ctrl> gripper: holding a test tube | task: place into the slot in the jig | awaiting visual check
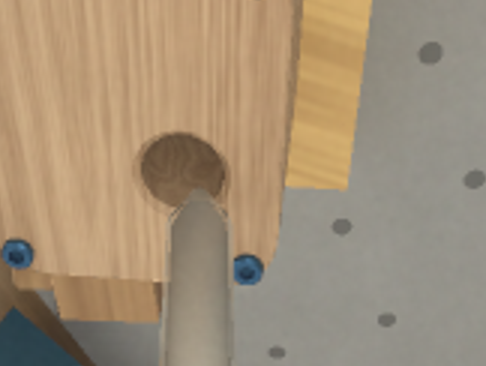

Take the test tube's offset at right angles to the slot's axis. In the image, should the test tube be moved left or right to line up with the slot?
Left
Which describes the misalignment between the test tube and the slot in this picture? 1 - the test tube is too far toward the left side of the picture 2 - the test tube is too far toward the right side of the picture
2
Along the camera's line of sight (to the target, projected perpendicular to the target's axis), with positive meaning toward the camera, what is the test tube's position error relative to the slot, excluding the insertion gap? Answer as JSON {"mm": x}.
{"mm": -2.4}
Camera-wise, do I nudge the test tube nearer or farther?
nearer
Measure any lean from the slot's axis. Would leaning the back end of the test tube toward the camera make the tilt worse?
Yes
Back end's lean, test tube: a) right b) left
a
